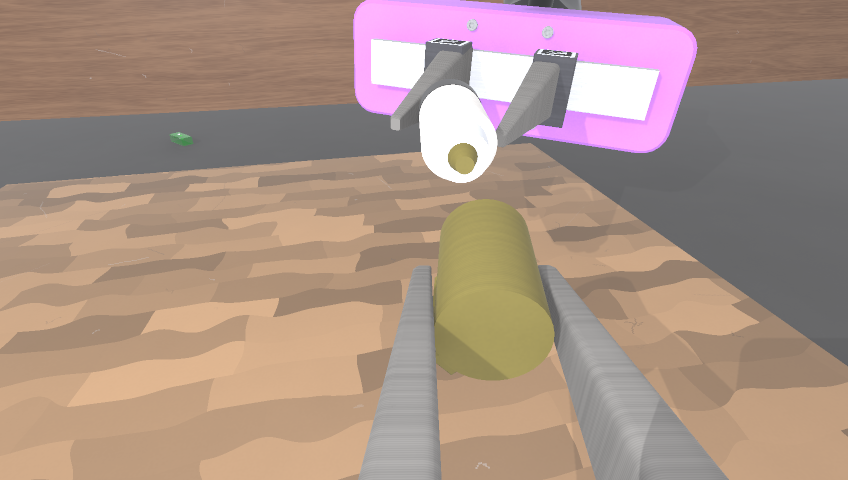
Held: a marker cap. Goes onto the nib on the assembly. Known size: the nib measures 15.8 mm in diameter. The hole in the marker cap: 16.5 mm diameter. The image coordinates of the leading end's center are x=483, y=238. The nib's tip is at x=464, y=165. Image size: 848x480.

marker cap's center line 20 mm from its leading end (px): x=488, y=291
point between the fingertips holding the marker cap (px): x=483, y=272
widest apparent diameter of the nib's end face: 19 px
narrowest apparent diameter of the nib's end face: 18 px
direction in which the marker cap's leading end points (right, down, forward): [0.07, -0.51, 0.86]
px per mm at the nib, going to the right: 4.0
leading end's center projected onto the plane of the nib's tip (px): x=473, y=202
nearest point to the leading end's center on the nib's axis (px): x=474, y=197
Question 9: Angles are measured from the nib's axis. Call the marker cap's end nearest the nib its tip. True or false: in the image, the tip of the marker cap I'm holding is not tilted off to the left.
True
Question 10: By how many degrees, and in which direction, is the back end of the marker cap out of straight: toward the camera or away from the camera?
2°, toward the camera
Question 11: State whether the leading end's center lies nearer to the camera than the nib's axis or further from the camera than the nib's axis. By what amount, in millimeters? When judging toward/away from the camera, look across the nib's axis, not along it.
10.6 mm further
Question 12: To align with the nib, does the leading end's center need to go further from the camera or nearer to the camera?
nearer
